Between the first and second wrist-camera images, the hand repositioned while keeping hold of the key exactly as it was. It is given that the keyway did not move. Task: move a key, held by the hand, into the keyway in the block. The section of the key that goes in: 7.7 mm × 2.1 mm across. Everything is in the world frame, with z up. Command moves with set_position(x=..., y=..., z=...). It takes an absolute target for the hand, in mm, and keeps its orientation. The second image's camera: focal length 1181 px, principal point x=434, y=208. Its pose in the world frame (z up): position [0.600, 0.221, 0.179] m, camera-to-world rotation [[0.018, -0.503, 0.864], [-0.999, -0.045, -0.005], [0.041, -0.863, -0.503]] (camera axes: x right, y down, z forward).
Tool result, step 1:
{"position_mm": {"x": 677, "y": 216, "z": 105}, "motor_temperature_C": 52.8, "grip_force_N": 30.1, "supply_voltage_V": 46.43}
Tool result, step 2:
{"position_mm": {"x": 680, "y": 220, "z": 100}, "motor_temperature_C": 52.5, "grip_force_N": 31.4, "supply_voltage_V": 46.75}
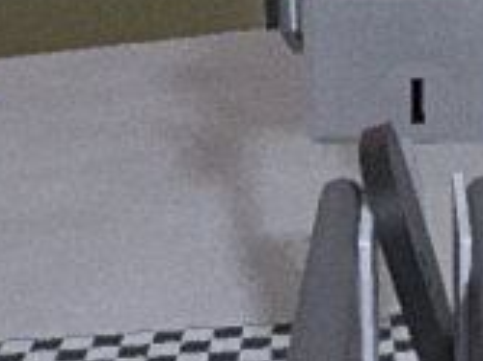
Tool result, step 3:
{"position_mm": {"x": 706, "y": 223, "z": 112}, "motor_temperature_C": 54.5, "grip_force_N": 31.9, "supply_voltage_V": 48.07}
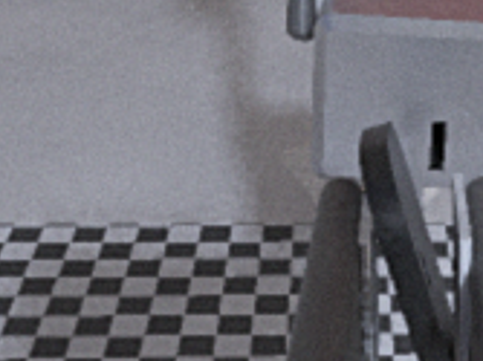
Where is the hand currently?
{"x": 706, "y": 223, "z": 112}
